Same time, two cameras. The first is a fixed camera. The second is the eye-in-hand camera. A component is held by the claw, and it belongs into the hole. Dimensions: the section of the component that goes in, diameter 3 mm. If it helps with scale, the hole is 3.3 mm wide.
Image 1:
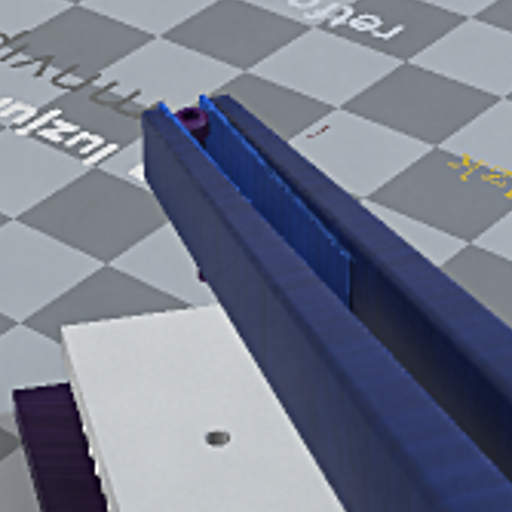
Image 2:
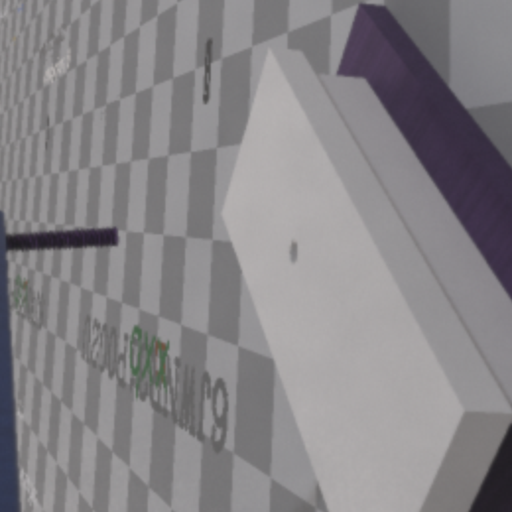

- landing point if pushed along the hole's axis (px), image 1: [206, 430]
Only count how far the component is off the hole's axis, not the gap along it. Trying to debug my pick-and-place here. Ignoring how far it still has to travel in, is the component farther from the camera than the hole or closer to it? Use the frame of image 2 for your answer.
Farther
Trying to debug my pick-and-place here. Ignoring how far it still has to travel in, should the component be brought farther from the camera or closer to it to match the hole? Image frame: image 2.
Closer
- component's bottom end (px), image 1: [209, 276]
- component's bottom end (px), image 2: [117, 236]
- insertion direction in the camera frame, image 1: [0.05, 0.75, 0.66]
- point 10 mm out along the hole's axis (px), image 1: [218, 380]
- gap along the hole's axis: 25.9 mm
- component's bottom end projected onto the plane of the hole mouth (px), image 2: [287, 249]
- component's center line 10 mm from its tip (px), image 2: [48, 240]
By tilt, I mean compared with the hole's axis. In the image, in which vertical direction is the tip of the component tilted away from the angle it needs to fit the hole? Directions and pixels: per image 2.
Up
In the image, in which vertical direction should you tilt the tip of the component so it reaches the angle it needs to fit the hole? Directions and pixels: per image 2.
Down
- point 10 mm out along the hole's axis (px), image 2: [227, 246]
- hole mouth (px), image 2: [292, 251]
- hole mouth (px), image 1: [217, 437]
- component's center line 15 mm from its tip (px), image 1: [197, 183]
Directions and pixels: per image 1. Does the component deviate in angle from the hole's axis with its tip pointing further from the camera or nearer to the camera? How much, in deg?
4° further
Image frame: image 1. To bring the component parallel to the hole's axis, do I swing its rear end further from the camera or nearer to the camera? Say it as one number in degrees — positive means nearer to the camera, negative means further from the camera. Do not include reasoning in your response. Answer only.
-4
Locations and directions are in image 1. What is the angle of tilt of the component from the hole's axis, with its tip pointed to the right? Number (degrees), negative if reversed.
6
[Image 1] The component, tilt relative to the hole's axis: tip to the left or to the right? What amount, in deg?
6° right
